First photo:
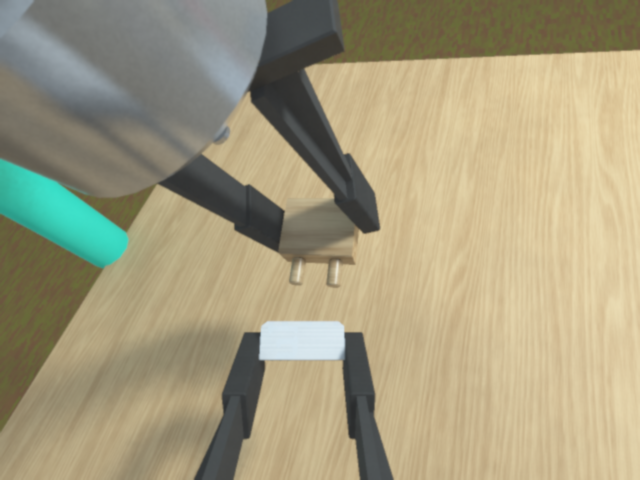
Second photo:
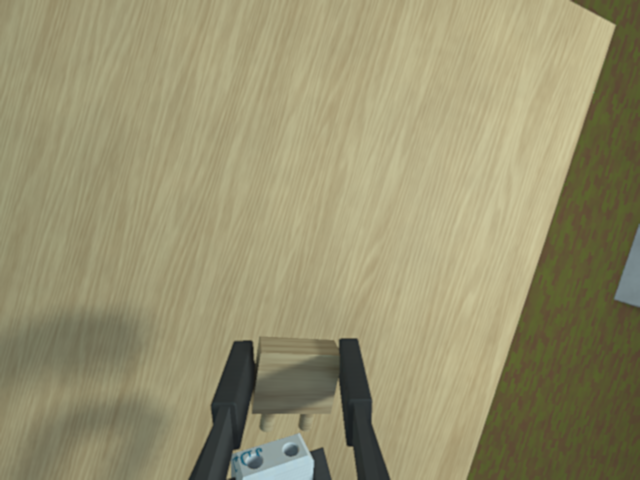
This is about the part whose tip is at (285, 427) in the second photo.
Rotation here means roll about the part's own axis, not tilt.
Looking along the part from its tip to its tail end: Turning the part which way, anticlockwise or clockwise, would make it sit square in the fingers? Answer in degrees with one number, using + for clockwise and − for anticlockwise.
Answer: -10.8

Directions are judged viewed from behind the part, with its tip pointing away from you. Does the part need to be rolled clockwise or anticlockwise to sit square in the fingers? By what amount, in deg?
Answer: 10.8° clockwise

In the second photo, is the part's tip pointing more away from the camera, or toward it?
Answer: Away

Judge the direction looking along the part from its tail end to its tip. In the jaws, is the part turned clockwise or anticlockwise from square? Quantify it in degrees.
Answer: 10.8° anticlockwise
